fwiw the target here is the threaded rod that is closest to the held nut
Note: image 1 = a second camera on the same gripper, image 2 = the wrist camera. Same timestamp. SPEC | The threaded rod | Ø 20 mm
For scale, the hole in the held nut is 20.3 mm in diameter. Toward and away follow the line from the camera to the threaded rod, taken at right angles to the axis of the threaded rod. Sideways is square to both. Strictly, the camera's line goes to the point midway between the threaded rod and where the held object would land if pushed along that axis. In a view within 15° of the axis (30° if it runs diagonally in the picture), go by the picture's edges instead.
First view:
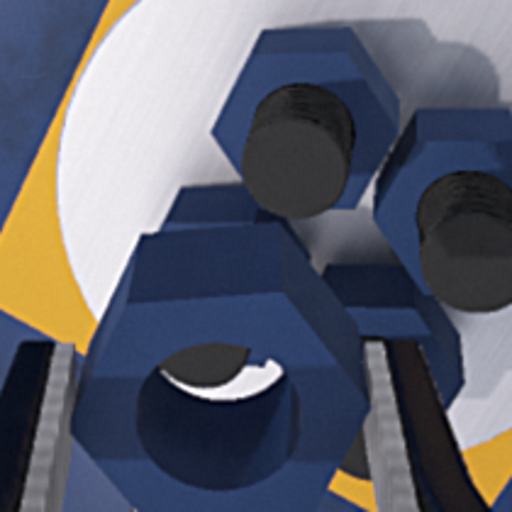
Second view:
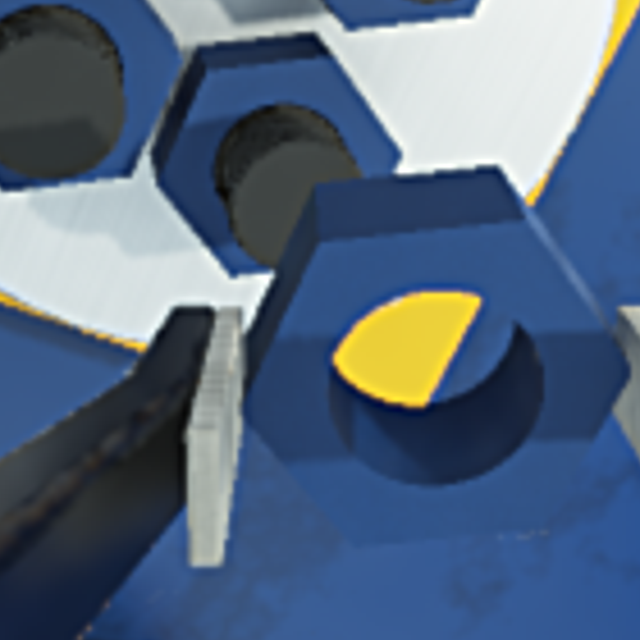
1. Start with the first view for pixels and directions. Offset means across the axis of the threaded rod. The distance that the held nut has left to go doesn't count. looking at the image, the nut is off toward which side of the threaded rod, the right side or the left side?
the left side

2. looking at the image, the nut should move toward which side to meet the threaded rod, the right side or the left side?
the right side

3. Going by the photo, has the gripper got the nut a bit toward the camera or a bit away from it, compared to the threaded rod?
A bit away from the camera, 5 mm.

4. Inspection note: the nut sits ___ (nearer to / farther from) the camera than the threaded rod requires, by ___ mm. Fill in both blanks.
Farther from, 5 mm

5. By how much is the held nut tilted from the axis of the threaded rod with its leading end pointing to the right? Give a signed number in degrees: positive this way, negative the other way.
-8

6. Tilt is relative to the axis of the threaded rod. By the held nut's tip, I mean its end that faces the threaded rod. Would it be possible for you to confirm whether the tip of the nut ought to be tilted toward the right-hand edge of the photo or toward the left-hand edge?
It ought to be tilted toward the right-hand edge.
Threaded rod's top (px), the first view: (294, 170)
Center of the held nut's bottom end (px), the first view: (222, 333)
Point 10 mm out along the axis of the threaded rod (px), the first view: (288, 195)
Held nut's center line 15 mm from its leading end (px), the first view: (218, 407)
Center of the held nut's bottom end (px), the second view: (418, 317)
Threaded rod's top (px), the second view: (300, 209)
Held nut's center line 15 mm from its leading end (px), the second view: (434, 382)
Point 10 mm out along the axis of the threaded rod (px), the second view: (312, 235)
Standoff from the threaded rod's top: 45 mm
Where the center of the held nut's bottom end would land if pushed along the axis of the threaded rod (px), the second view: (339, 181)
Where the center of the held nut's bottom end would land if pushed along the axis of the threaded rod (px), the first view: (264, 187)
